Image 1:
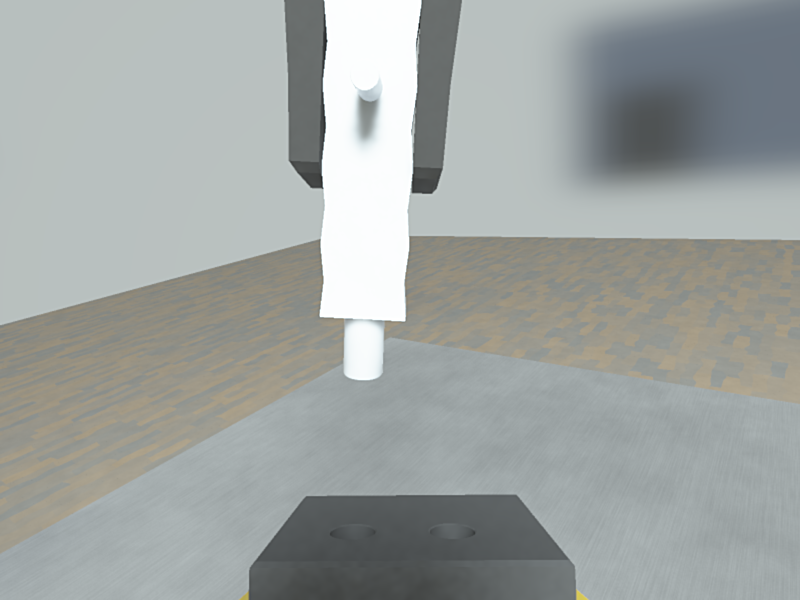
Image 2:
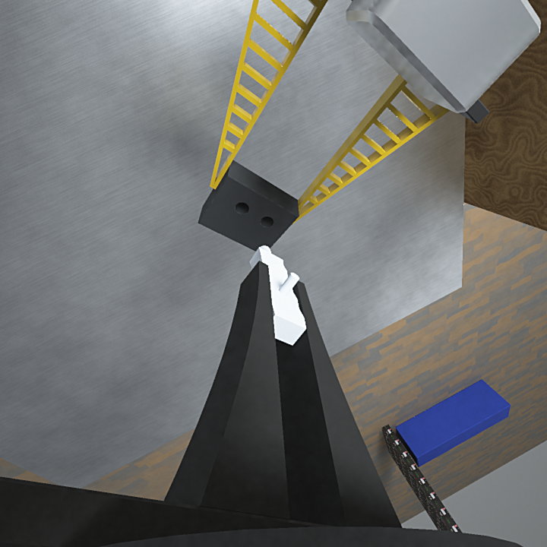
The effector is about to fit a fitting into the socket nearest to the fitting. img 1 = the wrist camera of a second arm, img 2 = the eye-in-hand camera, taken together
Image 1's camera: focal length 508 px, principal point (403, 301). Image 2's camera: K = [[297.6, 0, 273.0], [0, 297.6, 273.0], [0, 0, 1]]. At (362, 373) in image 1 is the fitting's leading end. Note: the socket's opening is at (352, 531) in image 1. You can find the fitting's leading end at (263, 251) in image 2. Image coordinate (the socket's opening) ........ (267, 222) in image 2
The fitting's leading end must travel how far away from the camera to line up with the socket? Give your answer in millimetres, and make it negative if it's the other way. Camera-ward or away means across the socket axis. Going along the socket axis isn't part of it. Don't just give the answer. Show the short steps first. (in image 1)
Image 1: tip at (362, 373), socket at (352, 531)
Image 2: tip at (263, 251), socket at (267, 222)
Let g be the gap along the axis, d the offset away from image 1's camera, and s the offset to the right in image 1
s ≈ 1.5 mm
In image 1 it looks 22.8 mm out along the axis: 0.95 g + 0.3 d = 22.8
In image 2 it looks 13.7 mm out along the axis: 0.6 g + 0.71 d - 0.36 s = 13.7
Solving: g = 24.1 mm, d = -0.3 mm
Final answer: 0.3
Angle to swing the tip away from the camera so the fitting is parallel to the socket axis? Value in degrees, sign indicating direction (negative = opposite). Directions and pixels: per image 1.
-20
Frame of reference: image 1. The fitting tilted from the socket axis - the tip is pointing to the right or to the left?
Left
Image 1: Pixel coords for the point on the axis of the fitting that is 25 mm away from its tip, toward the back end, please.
(368, 213)
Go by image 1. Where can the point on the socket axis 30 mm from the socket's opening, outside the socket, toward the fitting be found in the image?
(353, 335)
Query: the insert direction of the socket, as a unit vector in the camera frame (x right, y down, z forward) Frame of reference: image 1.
[0.01, 0.99, -0.12]
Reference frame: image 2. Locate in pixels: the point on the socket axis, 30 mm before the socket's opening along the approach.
(266, 261)
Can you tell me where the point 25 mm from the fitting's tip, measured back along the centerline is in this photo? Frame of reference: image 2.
(270, 277)
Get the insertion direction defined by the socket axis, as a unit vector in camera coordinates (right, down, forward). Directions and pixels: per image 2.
[0.00, -0.73, 0.68]
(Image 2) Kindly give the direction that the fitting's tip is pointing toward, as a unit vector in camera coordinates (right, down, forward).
[-0.14, -0.48, 0.87]
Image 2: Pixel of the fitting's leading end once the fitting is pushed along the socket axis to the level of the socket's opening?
(264, 220)
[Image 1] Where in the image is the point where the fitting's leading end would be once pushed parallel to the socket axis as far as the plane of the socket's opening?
(362, 531)
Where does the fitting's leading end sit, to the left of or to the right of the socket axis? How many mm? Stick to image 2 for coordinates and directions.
1.2 mm left
